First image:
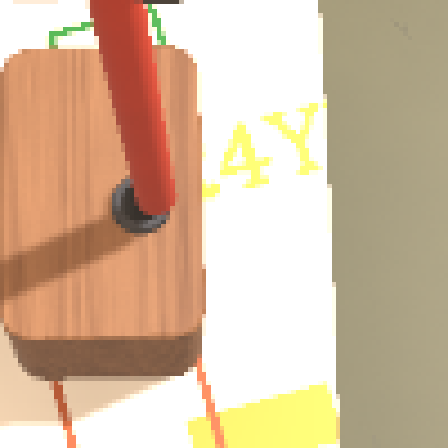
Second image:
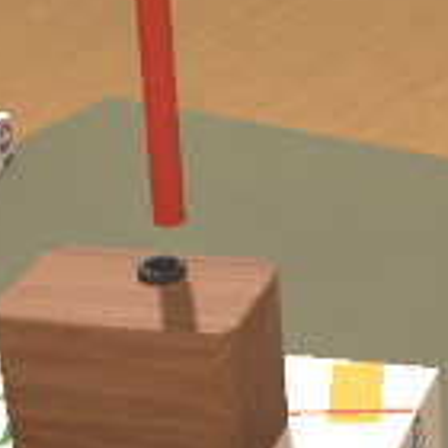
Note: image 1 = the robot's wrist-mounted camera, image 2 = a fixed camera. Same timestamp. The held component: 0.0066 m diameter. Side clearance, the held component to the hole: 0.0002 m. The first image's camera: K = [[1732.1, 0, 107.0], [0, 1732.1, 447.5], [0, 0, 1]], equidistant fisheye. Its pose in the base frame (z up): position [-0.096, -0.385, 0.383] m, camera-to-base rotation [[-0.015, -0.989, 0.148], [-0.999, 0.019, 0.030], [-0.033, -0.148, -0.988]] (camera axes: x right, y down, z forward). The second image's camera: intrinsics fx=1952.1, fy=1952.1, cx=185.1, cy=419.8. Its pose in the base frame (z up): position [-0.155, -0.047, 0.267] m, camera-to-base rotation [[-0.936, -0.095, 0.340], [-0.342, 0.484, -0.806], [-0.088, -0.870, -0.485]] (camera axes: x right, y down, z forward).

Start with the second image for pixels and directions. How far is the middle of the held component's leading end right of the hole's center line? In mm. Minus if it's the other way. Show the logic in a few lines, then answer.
Leading end at [169, 220], hole at [161, 264]
Gap along the axis ≈ 8.9 mm
Pushed straight in, it lands at [173, 260]
Its miss has a component of 12.6 px right
Scale that way ≈ 4.88 px/mm
Offset = 12.6 / 4.88 = 2.6 mm
Answer: +2.6

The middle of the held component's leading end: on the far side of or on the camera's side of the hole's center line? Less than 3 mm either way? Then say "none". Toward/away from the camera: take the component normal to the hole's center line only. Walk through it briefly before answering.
The second image: leading end at [169, 220], hole at [161, 264]
The first image: leading end at [155, 196], hole at [141, 202]
Let g be the gap along the axis, d the offset away from the second image's camera, and s the offset to the right in the second image
s ≈ 2.6 mm
In the second image it looks 8.8 mm out along the axis: 0.91 g + 0.41 d = 8.8
In the first image it looks 2.5 mm across the axis (right is positive): 0.93 d + 0.36 s = 2.5
Solving: g = 8.9 mm, d = 1.7 mm
Answer: none

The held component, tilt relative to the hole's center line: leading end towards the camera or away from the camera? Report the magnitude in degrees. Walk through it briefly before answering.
If it were straight, the held component would be seen about 67° from end-on
It's seen about 64° from end-on
Its top leans 67 - 64 = 3° towards the camera, so its leading end points away from the camera
Answer: 3° away

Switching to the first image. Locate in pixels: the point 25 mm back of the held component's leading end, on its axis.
[147, 155]

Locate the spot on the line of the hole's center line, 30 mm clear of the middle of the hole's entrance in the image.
[138, 145]

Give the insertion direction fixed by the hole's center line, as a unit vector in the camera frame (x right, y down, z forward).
[0.03, 0.15, 0.99]

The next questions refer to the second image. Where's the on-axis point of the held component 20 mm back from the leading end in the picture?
[162, 129]

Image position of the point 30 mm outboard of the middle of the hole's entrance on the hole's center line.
[146, 126]

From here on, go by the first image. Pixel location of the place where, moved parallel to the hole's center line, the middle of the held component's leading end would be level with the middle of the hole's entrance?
[156, 211]
